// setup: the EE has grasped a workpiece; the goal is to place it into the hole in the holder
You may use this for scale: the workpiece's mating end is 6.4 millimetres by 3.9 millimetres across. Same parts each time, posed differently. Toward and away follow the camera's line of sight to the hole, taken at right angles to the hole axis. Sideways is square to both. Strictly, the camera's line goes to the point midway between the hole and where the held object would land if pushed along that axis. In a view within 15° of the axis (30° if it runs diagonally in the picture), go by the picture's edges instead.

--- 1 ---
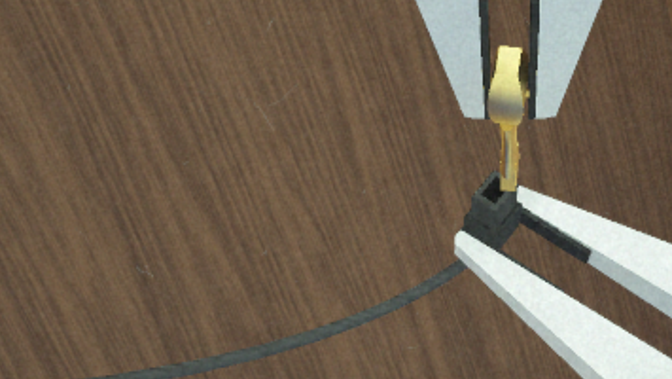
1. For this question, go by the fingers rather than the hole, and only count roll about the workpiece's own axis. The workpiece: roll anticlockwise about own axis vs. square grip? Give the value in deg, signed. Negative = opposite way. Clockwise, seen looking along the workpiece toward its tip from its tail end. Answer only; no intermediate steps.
-7

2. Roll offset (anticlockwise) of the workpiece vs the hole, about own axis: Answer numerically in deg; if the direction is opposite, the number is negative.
27

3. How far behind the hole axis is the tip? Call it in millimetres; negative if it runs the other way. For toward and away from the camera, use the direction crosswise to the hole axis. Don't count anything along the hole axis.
-1.4
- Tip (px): [509, 182]

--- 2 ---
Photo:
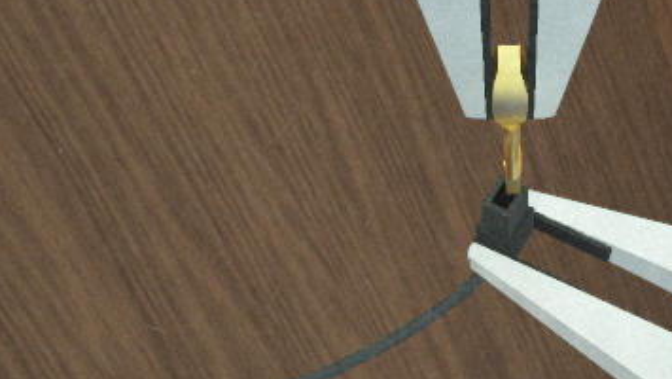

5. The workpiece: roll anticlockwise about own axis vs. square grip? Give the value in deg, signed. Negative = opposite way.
0

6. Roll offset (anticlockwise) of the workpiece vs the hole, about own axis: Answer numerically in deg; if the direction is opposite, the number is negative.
28

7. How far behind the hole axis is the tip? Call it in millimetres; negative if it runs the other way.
3.0
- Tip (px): [513, 185]

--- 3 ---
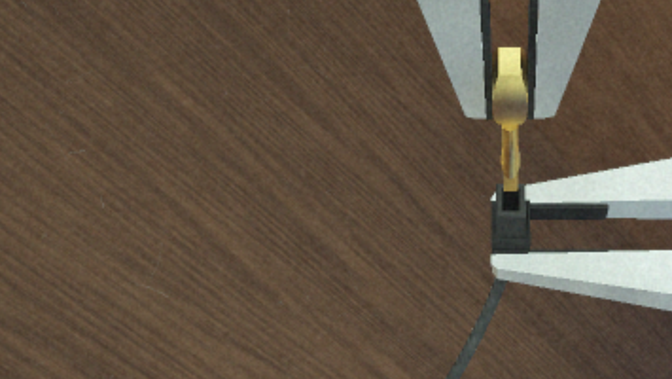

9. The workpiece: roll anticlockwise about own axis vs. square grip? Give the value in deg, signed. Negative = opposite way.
0

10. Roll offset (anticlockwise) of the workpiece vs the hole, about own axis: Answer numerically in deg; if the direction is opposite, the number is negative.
0

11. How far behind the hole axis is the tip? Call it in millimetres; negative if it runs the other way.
0.0
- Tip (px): [510, 182]

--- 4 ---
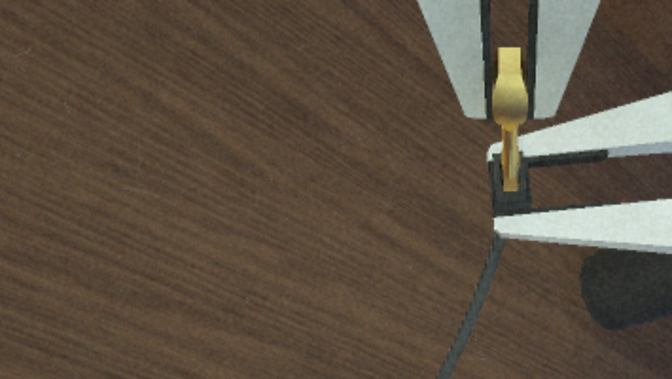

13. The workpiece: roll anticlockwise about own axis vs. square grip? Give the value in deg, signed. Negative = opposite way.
0

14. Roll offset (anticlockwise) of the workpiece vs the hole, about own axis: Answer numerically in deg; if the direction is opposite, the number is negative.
-5

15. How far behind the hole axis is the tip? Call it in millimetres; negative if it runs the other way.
-3.3
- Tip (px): [510, 182]

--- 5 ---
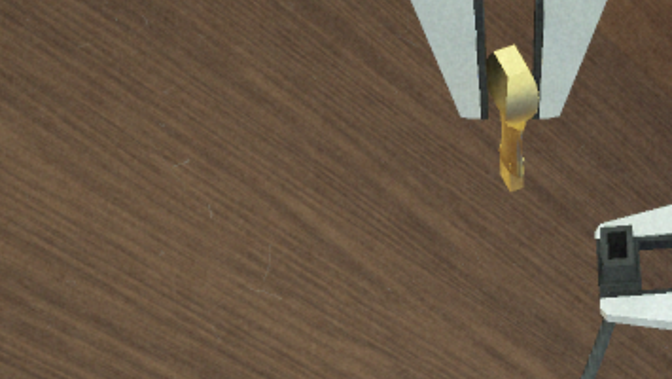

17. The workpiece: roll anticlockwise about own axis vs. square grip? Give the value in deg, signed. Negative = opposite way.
23

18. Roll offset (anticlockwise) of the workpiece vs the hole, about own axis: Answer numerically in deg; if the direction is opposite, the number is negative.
23

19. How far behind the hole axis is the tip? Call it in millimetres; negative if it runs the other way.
24.2
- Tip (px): [511, 182]

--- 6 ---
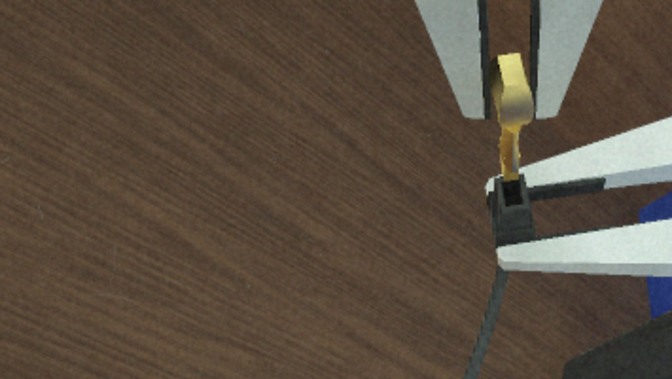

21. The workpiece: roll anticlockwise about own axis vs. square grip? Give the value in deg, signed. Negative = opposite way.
11

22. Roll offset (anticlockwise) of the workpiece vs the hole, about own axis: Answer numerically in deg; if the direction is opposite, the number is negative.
2

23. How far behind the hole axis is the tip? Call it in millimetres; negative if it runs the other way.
5.6
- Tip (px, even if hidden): [508, 171]

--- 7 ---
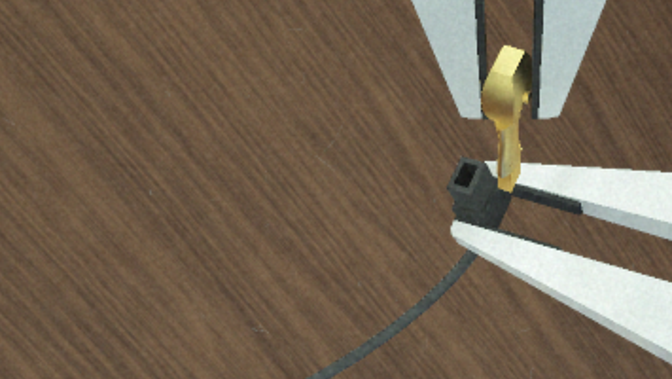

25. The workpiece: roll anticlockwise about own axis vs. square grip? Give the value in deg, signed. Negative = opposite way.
-22

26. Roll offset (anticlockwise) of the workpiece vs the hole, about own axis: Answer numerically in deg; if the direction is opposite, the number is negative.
2

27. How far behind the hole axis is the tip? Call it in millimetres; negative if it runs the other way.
-15.3
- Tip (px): [509, 182]

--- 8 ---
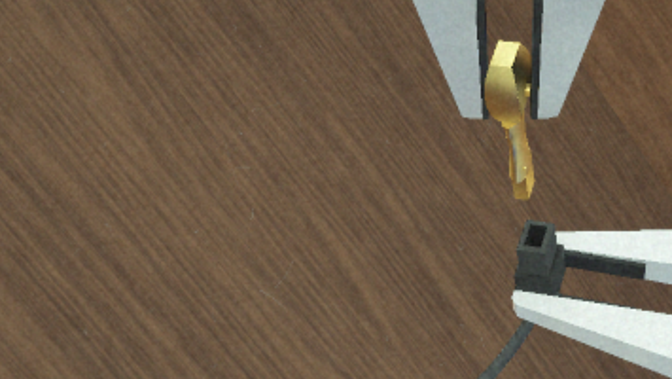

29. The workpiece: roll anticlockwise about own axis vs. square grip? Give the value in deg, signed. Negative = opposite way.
-15

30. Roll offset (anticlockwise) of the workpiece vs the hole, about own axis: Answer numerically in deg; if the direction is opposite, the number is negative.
1

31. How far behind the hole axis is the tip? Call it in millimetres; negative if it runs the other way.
3.9
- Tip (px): [524, 191]
